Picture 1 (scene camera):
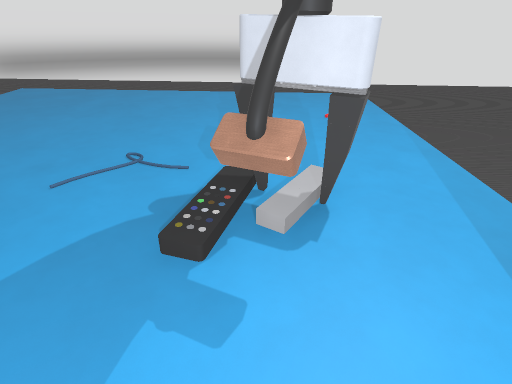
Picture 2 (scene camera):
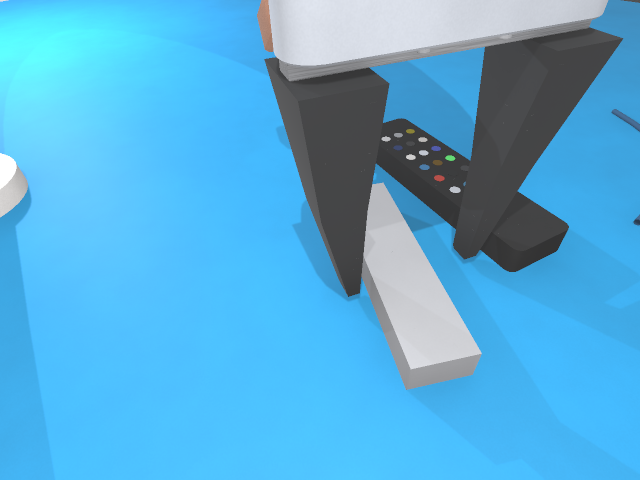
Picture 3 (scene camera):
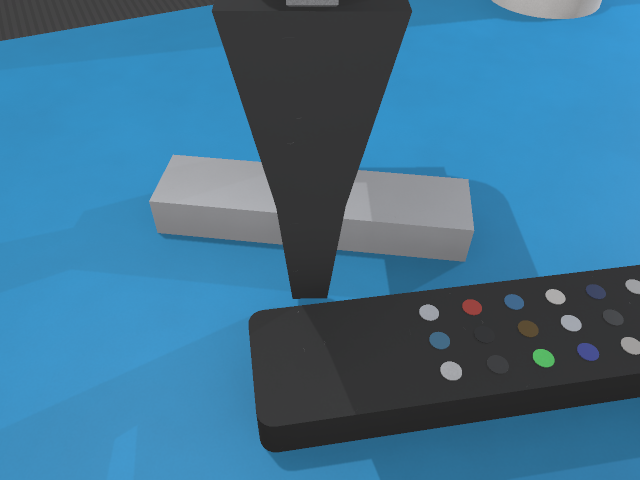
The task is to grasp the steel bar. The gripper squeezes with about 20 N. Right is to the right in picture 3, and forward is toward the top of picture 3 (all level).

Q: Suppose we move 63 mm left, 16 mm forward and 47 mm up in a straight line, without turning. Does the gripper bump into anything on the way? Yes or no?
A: No
